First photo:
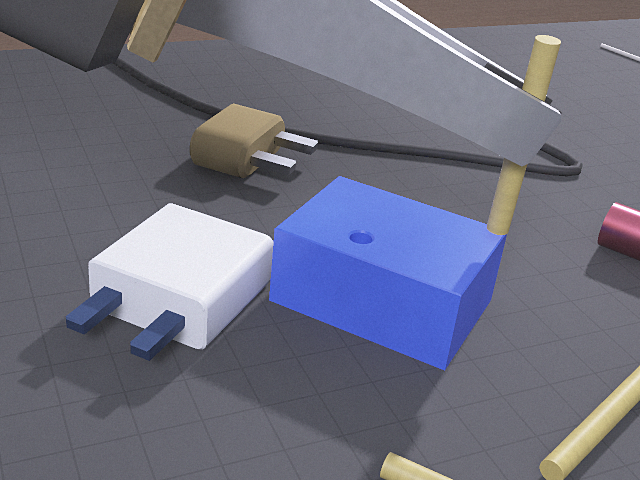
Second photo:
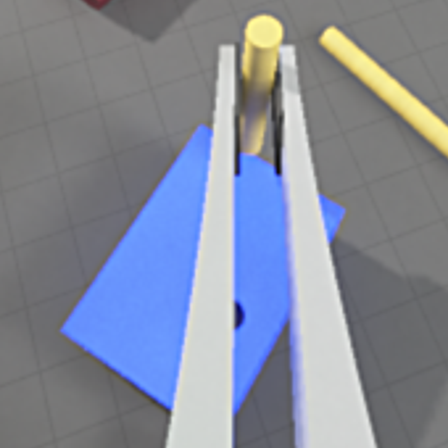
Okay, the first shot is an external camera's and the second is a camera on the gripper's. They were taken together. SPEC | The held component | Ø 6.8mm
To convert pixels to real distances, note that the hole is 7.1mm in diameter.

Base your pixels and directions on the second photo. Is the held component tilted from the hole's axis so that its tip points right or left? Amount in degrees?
left, 2.2 degrees
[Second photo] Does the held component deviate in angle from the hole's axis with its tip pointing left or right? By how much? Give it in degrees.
left, 2.2 degrees
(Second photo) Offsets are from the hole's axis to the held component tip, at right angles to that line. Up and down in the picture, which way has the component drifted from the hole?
Up
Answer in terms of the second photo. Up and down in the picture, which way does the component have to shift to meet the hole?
Down
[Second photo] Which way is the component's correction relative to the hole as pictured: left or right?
Left
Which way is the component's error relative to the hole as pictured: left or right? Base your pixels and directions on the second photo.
Right
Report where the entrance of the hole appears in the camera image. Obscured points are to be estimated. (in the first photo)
(361, 236)
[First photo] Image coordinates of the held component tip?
(497, 229)
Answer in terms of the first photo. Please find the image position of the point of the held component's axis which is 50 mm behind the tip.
(538, 75)
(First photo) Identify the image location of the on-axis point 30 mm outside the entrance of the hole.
(373, 148)
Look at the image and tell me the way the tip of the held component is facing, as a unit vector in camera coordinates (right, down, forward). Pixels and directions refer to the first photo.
[-0.11, 0.83, 0.55]
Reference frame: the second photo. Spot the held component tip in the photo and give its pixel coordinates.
(248, 143)
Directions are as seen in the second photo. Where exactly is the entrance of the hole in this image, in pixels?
(230, 315)
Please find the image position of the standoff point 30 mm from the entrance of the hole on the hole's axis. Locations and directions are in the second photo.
(229, 292)
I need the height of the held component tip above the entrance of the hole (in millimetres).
7.7 mm
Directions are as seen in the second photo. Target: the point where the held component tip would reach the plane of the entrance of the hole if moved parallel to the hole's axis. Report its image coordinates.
(247, 153)
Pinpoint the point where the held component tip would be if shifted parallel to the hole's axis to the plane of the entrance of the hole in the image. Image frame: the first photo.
(492, 250)
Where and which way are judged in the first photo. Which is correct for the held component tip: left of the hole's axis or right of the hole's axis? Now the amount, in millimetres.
right, 40.2 mm
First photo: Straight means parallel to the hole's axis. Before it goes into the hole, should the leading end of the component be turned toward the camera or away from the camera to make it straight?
toward
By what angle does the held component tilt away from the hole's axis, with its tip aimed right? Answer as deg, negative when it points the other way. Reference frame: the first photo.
-1.4
